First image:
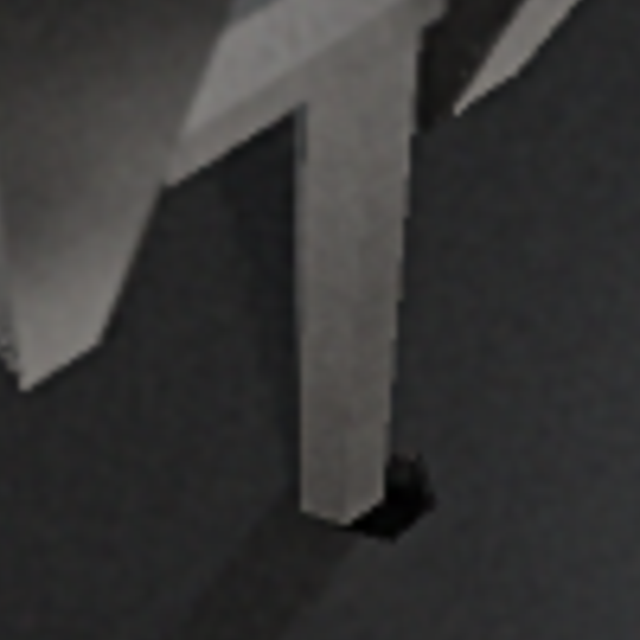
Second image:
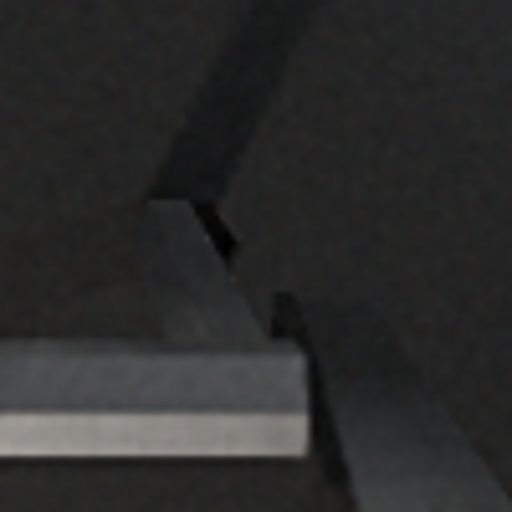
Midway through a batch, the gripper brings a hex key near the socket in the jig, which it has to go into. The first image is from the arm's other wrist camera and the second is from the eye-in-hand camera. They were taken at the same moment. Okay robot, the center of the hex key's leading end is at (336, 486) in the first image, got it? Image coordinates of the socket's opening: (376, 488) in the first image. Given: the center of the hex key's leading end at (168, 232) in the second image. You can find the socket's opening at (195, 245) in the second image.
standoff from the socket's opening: 1.1 mm
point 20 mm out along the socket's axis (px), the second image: (208, 300)
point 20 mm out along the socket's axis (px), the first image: (375, 333)
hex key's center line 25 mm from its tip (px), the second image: (199, 300)

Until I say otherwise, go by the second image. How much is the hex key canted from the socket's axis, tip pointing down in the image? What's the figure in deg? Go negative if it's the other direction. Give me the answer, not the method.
0
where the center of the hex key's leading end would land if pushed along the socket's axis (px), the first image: (336, 494)

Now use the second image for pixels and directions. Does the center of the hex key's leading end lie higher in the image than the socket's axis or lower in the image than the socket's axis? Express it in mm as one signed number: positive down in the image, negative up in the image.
-1.3

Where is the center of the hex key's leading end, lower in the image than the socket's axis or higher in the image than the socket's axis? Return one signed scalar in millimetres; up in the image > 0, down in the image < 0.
+1.3
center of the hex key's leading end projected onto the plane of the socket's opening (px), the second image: (168, 229)

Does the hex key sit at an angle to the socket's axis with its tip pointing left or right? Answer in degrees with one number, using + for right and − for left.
-3

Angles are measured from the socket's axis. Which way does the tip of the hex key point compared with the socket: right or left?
Left
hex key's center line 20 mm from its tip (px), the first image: (344, 319)

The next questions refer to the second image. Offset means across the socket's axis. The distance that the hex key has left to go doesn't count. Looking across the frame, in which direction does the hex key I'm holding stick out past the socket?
To the left.

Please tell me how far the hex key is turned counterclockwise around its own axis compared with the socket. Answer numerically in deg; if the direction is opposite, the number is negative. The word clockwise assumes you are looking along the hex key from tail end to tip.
-5

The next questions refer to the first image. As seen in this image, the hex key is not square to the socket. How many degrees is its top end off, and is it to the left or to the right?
2 degrees, to the right

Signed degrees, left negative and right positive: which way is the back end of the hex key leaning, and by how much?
+2°

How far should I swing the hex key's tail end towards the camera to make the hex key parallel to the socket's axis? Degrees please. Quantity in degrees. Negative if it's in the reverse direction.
+2

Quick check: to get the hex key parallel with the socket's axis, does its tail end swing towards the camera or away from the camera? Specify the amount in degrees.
2 deg towards
